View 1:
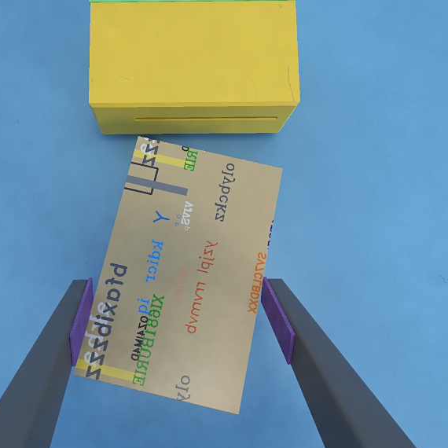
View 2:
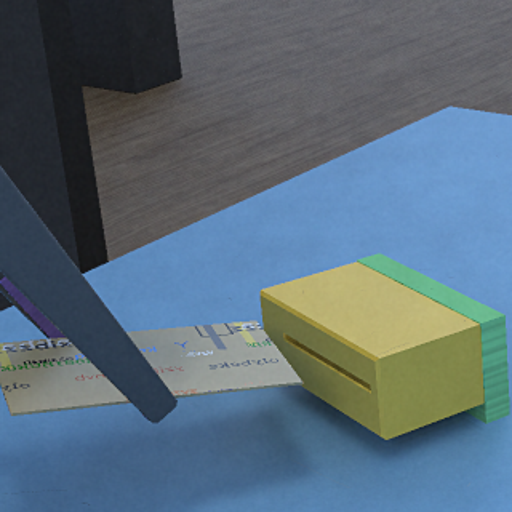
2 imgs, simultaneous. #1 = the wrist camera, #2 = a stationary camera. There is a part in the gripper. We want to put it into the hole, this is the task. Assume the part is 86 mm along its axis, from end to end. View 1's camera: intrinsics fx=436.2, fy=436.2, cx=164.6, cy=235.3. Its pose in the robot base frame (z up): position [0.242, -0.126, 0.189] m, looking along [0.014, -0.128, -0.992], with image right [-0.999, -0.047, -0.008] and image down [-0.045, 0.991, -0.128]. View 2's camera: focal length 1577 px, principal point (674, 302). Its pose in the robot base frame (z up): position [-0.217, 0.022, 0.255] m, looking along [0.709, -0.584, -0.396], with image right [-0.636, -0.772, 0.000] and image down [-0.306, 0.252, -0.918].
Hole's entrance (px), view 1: (205, 118)
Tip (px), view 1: (209, 152)
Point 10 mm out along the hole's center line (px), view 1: (206, 143)
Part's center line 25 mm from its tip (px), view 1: (195, 216)
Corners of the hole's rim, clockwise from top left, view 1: (136, 118), (276, 117), (274, 119), (136, 120)
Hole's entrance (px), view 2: (325, 361)
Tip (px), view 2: (279, 351)
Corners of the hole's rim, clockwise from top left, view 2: (284, 334), (369, 385), (369, 391), (284, 339)
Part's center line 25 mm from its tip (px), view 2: (202, 358)
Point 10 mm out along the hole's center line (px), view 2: (299, 370)
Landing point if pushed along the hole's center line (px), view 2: (323, 336)
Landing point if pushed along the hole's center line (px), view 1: (209, 108)
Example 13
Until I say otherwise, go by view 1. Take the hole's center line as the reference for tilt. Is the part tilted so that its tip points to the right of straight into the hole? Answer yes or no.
yes
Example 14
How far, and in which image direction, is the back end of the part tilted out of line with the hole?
13° to the left
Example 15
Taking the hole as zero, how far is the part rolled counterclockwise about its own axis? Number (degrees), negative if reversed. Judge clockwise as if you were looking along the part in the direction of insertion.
-1
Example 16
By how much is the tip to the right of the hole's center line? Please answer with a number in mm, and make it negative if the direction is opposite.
1.3
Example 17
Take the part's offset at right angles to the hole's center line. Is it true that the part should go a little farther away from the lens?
Yes
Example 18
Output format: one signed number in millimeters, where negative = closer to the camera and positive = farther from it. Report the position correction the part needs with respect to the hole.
9.4
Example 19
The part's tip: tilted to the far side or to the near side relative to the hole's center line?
Far side
